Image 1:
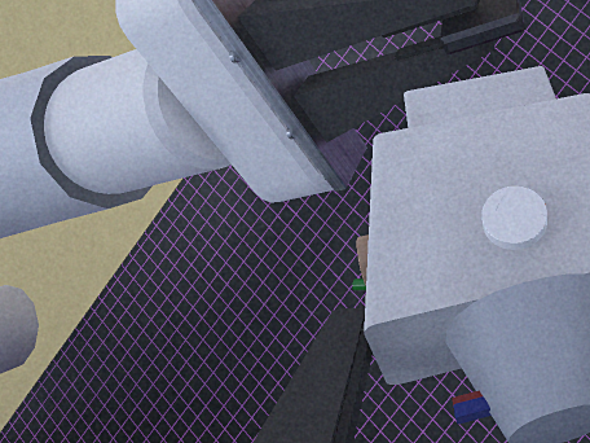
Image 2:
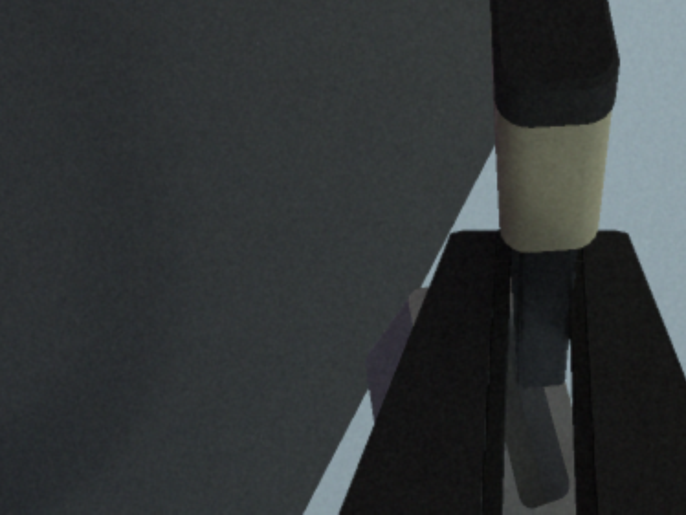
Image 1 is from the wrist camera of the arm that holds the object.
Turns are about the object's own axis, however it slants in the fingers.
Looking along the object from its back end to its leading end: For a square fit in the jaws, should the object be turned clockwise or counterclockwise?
clockwise
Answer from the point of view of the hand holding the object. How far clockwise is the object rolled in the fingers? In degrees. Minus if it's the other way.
-3
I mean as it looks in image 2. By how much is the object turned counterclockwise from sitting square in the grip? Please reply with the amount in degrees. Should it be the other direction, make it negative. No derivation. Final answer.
-3
